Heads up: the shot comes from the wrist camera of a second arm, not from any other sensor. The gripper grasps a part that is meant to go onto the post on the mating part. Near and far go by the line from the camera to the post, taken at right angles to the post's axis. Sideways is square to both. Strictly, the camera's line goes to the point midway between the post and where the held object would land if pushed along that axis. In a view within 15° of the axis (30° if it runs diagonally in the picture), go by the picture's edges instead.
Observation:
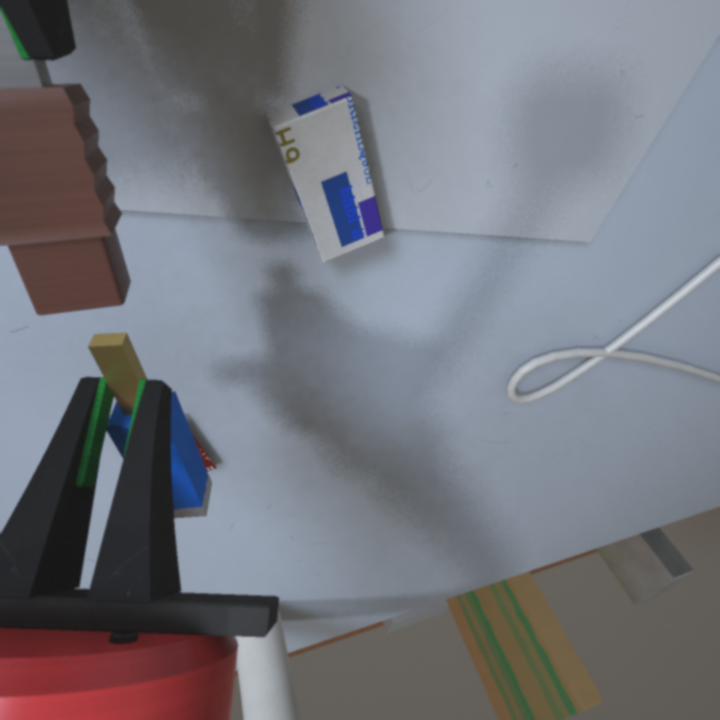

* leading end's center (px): (87, 297)
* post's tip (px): (107, 339)
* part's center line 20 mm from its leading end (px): (54, 205)
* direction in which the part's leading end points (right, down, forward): [0.01, 0.84, 0.54]
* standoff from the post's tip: 12 mm
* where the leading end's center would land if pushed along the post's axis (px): (107, 339)
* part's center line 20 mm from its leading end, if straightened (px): (46, 212)

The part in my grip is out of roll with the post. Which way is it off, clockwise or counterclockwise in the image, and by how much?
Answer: Counterclockwise, by 12°.

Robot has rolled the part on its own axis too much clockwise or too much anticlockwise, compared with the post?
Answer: anticlockwise

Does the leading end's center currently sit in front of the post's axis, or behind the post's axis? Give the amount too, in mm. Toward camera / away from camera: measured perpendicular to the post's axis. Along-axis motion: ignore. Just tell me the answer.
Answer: 0 mm

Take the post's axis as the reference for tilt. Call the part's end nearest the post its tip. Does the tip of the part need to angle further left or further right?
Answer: Further right

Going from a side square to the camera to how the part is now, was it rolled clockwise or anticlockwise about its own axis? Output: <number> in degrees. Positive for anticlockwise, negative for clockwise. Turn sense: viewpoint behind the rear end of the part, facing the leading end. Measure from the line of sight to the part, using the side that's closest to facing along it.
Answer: -16

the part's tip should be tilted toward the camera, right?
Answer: no
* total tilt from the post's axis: 11°
